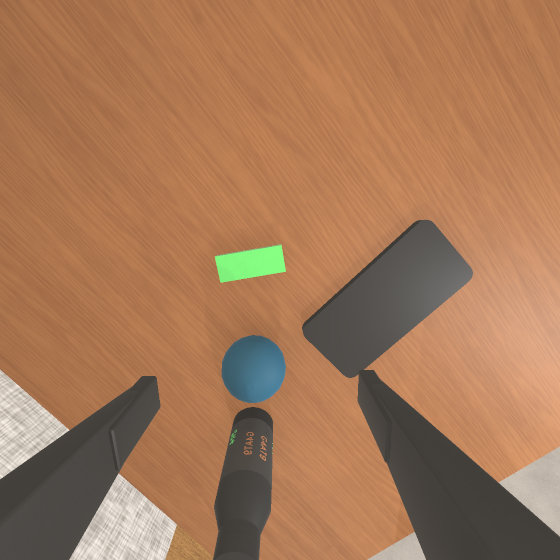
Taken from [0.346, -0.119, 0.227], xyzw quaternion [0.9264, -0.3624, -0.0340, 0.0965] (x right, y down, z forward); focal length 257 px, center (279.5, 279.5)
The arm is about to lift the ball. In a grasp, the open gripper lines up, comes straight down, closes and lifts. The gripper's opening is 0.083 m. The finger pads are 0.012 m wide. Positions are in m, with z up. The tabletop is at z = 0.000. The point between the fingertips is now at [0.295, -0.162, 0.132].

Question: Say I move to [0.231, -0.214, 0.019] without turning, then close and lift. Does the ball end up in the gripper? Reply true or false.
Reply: false

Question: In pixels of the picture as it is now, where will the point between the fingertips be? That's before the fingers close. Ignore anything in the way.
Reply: [255, 392]

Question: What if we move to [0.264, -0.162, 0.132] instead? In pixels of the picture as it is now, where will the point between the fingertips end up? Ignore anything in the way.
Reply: [207, 431]

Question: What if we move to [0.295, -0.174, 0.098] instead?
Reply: [277, 364]

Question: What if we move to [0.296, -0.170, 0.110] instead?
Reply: [273, 370]

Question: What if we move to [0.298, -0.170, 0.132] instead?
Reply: [277, 396]

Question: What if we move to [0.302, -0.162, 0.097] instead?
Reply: [272, 341]

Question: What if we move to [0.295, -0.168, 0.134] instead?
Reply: [268, 402]

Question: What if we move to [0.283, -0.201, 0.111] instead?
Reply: [295, 425]

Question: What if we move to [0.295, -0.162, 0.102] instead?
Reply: [262, 354]
